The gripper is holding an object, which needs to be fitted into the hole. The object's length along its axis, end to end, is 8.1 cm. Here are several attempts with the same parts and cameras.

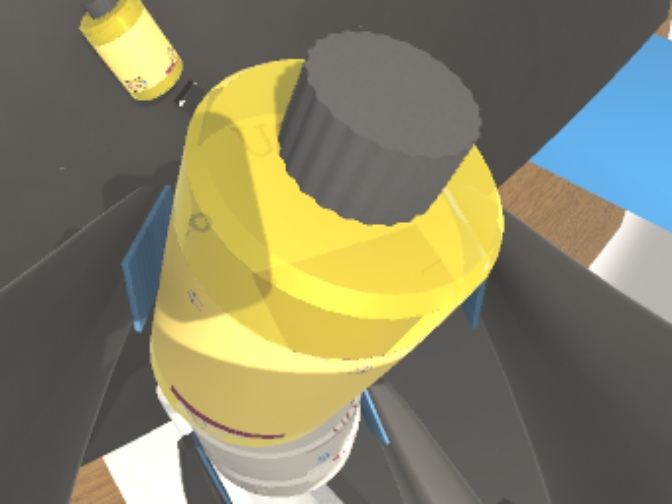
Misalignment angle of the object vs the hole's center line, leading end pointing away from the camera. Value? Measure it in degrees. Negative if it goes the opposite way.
4
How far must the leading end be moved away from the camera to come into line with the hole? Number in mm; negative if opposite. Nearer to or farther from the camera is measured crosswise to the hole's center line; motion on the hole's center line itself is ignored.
2.9
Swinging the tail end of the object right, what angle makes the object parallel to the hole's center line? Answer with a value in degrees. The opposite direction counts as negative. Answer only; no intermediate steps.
-16
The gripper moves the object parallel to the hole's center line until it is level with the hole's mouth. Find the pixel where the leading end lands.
(255, 380)
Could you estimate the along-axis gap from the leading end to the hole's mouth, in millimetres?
16.5

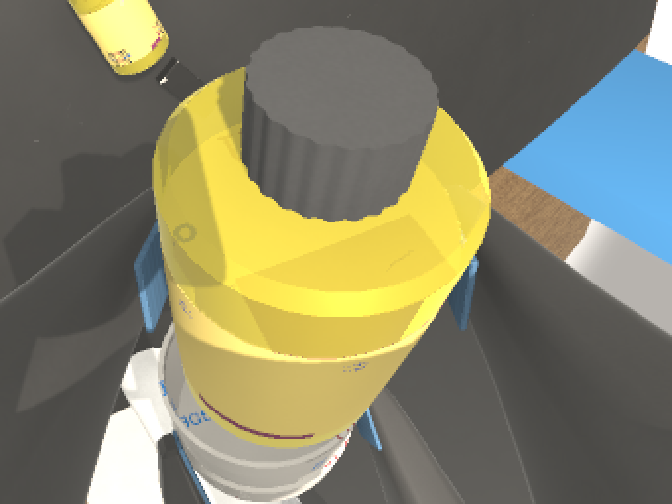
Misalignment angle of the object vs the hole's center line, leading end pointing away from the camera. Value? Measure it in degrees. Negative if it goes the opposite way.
0
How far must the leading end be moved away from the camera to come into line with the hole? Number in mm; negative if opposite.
-1.4
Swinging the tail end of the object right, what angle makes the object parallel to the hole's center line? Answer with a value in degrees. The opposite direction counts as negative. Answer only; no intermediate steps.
-2
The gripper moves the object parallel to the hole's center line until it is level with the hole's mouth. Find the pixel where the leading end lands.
(281, 363)
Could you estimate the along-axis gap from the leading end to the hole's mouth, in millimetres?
3.8
